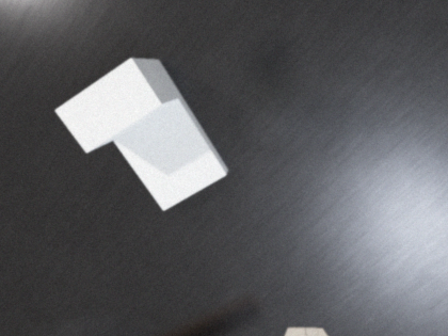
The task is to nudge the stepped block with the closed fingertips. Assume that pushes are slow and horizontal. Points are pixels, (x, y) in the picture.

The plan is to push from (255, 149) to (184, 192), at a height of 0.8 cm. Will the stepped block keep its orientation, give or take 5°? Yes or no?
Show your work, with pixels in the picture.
In the picture, it goes mostly left.
The center of mass is at (142, 122). Projected to the push's height, it's at (148, 120).
The push's line passes below the center of mass.
Pushing left, below the center of mass, turns it clockwise.
Answer: No
